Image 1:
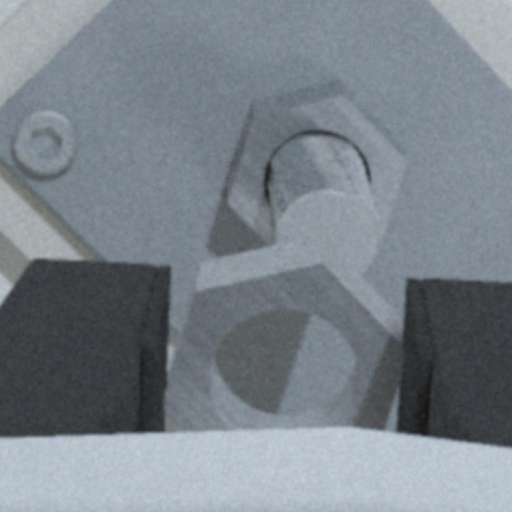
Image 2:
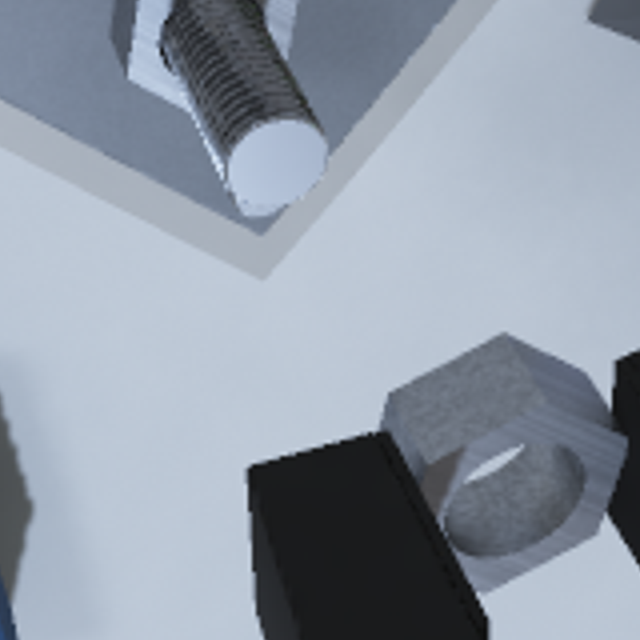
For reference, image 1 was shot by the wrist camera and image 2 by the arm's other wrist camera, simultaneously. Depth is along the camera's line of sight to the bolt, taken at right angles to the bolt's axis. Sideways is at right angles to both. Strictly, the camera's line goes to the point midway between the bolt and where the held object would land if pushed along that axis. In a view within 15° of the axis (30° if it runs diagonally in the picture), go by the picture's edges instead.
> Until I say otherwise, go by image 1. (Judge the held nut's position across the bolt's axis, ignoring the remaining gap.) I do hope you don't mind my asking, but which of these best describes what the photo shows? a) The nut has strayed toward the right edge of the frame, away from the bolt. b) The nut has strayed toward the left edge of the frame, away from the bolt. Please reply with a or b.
b
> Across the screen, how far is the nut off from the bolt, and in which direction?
5 mm to the left
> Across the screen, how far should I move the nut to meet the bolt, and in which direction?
5 mm to the right
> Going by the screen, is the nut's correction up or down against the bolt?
The correction is down on the screen.
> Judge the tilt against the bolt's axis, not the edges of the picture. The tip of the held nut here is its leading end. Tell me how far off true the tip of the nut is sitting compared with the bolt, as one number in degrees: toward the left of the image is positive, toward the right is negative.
-1.9°
